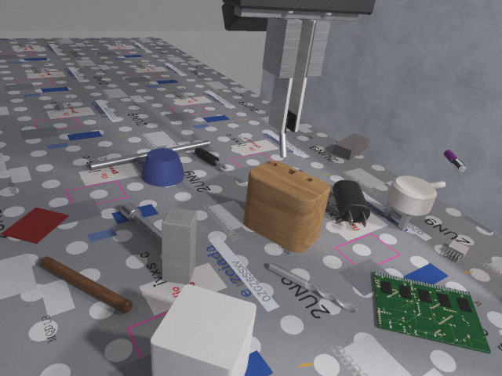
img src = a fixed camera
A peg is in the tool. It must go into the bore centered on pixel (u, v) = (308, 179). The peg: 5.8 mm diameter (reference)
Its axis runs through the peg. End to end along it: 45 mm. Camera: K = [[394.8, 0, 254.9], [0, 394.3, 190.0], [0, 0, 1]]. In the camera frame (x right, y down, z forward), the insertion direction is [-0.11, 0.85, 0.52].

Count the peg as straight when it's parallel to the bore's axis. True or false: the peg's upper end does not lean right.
true

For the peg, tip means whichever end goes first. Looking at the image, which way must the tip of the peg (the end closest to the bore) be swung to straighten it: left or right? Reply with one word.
left

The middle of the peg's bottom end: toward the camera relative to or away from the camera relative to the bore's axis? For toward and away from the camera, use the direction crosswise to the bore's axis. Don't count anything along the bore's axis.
Away

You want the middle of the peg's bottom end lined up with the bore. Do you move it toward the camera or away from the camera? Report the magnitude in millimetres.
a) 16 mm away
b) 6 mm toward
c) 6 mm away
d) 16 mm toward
d

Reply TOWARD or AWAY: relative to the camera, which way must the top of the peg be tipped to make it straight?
TOWARD

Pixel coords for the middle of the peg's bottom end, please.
[283, 157]

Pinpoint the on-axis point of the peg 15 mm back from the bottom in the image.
[282, 139]

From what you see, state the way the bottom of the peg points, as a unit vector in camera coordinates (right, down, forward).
[0.05, 1.00, -0.01]

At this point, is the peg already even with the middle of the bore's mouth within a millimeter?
No

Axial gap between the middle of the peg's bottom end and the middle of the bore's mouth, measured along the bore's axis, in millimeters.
8 mm

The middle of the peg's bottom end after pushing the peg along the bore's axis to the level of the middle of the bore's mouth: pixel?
[282, 165]
